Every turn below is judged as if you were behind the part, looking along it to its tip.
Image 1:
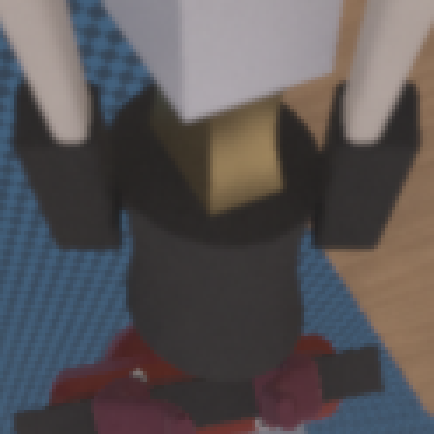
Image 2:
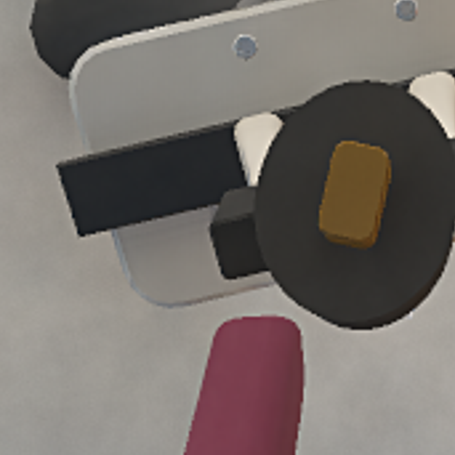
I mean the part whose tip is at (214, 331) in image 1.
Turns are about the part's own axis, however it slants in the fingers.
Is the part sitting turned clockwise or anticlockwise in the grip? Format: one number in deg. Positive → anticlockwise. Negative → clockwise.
26
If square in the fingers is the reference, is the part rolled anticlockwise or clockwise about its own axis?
anticlockwise
